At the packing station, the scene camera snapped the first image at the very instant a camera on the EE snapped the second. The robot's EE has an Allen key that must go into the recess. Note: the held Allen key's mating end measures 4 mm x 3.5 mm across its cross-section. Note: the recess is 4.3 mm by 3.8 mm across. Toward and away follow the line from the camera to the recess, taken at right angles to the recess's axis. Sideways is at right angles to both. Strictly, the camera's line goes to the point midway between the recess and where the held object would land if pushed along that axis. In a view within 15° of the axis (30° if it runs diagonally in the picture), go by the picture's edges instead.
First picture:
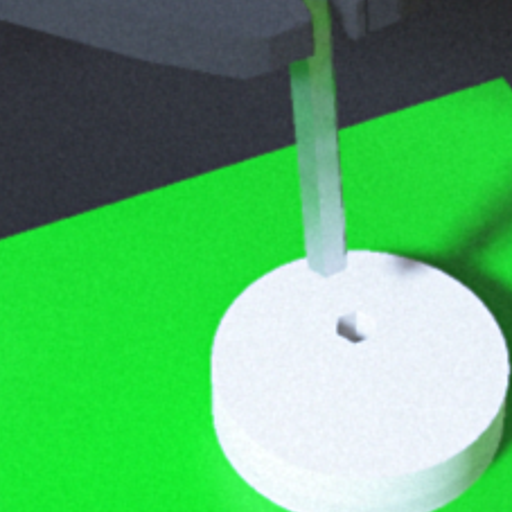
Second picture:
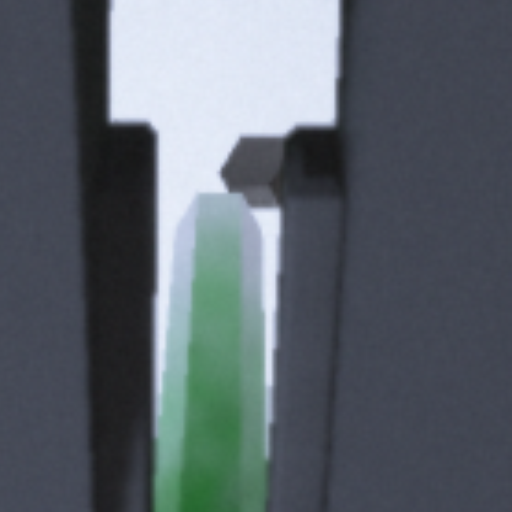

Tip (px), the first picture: (327, 262)
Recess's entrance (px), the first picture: (356, 326)
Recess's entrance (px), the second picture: (260, 173)
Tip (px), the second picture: (218, 228)
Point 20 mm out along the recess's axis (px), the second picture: (314, 298)
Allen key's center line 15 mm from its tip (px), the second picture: (214, 361)
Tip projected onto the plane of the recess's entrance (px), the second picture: (199, 169)
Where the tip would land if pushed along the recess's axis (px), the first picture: (325, 335)

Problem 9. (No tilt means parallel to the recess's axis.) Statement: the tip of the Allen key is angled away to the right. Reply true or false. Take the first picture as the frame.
true

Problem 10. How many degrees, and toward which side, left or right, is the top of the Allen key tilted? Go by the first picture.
4 degrees, left

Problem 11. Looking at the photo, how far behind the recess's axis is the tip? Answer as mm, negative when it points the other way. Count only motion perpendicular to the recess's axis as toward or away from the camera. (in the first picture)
-1

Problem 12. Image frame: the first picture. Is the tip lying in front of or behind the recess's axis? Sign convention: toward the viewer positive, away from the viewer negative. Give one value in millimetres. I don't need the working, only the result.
1

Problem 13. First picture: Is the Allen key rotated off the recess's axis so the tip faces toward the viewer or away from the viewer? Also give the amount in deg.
6° away

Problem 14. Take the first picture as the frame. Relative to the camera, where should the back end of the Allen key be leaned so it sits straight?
Away from the camera
